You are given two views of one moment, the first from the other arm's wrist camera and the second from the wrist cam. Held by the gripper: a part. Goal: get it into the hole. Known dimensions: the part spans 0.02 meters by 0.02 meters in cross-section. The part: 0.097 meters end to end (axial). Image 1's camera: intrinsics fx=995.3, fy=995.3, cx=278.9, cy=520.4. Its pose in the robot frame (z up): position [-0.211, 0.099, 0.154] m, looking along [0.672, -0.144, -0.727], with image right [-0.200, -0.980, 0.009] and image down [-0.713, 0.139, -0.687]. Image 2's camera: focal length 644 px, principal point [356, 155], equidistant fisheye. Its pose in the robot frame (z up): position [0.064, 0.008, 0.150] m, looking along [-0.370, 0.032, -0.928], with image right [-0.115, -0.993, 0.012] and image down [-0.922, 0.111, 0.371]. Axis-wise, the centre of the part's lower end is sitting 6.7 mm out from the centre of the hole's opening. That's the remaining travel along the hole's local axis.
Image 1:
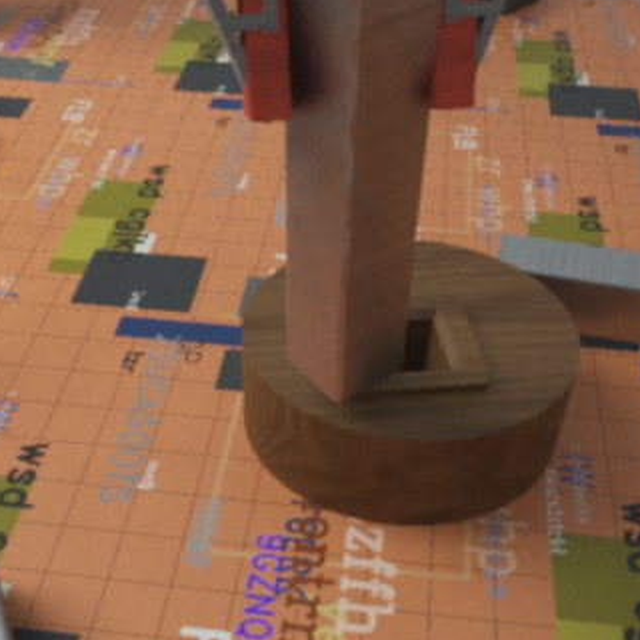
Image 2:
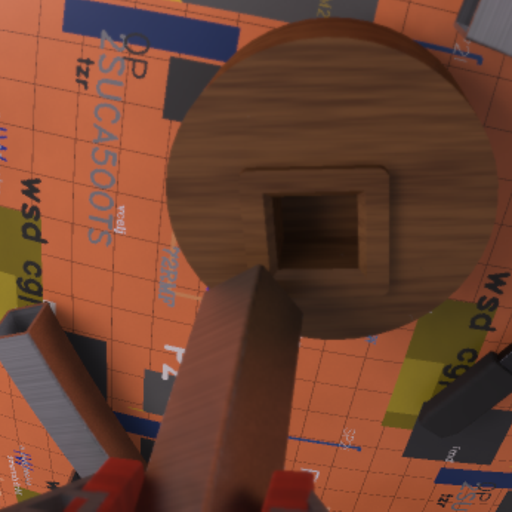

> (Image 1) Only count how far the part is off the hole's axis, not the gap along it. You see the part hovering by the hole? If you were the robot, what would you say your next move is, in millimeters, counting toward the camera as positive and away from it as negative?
-20 mm
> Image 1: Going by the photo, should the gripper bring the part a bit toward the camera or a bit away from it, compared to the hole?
A bit away from the camera, 20 mm.
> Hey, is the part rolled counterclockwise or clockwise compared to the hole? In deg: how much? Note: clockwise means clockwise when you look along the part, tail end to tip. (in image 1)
Counterclockwise, 30.5 degrees
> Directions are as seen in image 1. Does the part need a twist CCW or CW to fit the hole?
It needs a 30.5° twist CW.
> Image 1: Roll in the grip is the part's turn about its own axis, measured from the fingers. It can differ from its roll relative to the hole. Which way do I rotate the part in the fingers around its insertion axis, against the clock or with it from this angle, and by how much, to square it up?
With the clock, 30.5°
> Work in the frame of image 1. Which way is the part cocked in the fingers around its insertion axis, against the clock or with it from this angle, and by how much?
Against the clock, 30.5°
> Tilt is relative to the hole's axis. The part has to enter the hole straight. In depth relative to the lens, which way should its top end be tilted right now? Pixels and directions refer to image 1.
Away from the lens
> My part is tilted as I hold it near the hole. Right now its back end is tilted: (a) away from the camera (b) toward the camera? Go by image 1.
b
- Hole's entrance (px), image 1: [400, 340]
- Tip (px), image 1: [344, 362]
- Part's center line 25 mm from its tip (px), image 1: [348, 274]
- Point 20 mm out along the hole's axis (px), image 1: [408, 270]
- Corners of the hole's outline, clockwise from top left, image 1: [350, 316], [433, 312], [452, 364], [364, 369]
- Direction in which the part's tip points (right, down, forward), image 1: [0.01, 0.64, 0.77]
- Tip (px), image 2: [253, 304]
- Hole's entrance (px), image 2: [316, 237]
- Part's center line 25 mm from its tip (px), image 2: [238, 370]
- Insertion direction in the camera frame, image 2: [-0.01, -0.37, 0.93]
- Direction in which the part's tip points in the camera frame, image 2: [0.01, -0.43, 0.90]
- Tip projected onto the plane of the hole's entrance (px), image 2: [256, 290]
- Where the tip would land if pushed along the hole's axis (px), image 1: [342, 385]
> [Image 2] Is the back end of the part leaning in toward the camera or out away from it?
away
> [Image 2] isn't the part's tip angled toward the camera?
yes
